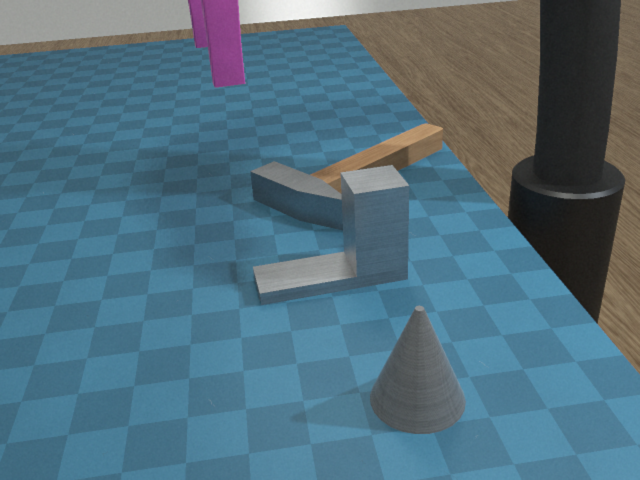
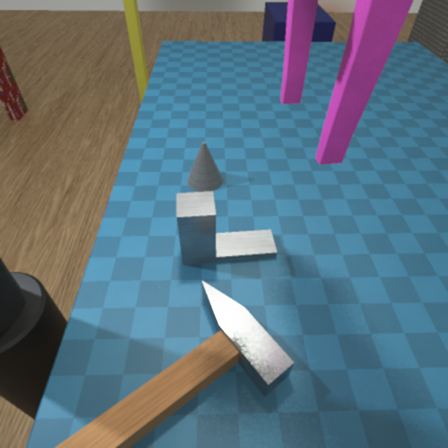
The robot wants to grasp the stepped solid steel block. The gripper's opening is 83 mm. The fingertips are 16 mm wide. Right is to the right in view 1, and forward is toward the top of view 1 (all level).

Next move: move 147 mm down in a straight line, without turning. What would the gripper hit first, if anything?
Nothing
